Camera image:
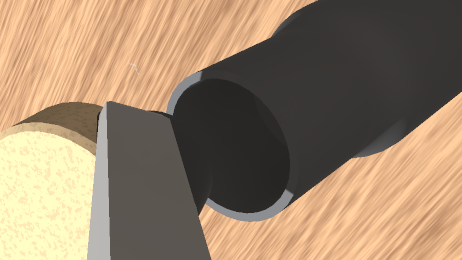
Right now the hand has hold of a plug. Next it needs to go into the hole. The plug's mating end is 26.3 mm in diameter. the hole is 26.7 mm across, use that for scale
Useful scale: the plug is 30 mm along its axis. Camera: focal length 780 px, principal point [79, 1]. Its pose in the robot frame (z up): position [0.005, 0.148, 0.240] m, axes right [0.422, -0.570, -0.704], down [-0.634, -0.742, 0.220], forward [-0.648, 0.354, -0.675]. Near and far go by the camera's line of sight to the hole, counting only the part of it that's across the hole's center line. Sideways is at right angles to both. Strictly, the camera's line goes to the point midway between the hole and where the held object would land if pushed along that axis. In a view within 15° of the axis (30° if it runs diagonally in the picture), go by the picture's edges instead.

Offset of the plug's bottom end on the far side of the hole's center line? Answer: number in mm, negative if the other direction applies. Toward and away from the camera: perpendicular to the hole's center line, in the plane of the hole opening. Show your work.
Leading end at [161, 163], hole at [227, 146]
Gap along the axis ≈ 15.7 mm
Pushed straight in, it lands at [213, 134]
Its miss has a component of 5.4 px farther from the camera
Scale that way ≈ 3.89 px/mm
Offset = 5.4 / 3.89 = 1.4 mm
Final answer: 1.4
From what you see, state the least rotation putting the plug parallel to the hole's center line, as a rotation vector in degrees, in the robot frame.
[-6, -7, 0]
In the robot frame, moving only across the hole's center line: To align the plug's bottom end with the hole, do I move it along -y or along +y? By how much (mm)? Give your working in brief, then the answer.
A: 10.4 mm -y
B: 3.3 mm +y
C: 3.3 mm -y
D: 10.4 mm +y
Move down in the image ≈ 3.1 mm, along [-0.17, -0.99, 0.00]
Move farther from the camera ≈ -1.4 mm, along [-0.99, 0.17, 0.00]
y: 3.1 × -0.99 + -1.4 × 0.17 = -3.3 mm
Final answer: C
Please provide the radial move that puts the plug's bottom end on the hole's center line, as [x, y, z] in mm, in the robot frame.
[0.8, -3.3, 0.0]
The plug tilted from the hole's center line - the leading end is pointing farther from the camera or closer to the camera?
Farther
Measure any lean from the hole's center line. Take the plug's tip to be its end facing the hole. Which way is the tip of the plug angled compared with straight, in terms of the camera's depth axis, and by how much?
Away from the camera, 8°
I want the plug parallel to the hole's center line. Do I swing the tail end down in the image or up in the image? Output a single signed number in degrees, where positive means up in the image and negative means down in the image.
5
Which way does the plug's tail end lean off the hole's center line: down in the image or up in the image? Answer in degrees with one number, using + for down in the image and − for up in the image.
5
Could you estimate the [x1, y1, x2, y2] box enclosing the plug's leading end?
[115, 110, 212, 216]
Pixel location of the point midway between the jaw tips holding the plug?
[86, 200]
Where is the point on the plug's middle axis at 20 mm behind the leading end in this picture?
[98, 212]
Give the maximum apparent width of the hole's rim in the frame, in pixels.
145
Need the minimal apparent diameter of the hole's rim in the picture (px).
104
